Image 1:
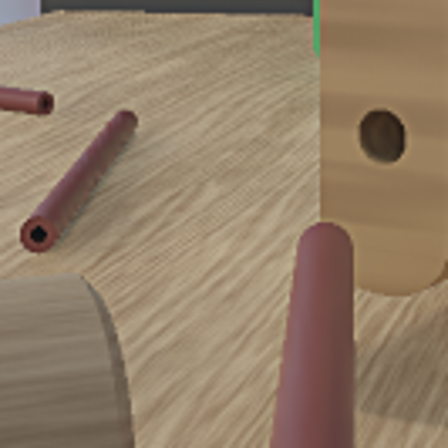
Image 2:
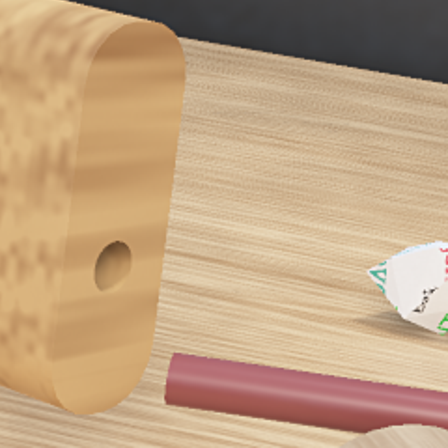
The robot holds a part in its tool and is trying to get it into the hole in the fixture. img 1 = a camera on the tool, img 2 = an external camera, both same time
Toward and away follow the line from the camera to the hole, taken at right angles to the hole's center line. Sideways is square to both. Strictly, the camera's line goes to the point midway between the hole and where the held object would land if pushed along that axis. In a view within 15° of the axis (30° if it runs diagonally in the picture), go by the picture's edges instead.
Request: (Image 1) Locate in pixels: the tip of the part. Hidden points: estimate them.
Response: (325, 250)
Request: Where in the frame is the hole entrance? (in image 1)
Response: (382, 136)
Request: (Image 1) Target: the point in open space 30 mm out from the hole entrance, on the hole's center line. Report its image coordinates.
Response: (245, 178)
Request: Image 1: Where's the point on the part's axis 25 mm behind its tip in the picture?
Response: (321, 309)
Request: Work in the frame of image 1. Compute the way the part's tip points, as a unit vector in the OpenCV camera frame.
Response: [0.00, 0.00, 1.00]
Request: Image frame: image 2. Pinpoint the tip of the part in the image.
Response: (170, 378)
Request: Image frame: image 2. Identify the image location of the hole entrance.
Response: (113, 267)
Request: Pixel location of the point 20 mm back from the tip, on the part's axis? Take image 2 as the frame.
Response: (322, 400)
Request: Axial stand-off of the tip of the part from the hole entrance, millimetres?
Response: 12.8 mm
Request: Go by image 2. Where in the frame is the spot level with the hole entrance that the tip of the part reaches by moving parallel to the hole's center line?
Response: (100, 353)
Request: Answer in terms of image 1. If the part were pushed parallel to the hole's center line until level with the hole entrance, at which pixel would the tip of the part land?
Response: (378, 228)
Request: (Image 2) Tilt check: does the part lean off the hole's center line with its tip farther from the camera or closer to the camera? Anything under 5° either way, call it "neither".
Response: Closer
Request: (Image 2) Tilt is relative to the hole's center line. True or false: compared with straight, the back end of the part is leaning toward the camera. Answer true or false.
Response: false
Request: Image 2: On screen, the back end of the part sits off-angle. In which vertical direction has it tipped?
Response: Up
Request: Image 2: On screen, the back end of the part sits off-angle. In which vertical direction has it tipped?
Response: Up
